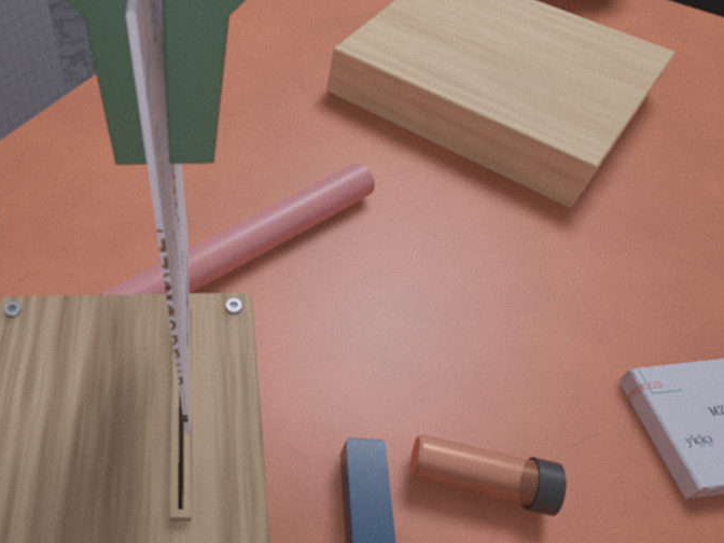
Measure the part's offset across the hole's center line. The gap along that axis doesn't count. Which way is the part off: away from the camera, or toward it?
away
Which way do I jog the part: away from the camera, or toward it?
toward
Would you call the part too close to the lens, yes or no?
No
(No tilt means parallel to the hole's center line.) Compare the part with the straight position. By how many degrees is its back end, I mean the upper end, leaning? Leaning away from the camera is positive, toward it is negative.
+3°
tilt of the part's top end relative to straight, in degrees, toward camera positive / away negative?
-3°
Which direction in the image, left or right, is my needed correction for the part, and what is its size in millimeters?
Left, 2.1 mm
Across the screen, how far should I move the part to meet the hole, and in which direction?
2.1 mm to the left
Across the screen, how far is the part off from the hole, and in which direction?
2.1 mm to the right
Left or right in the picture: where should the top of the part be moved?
Right
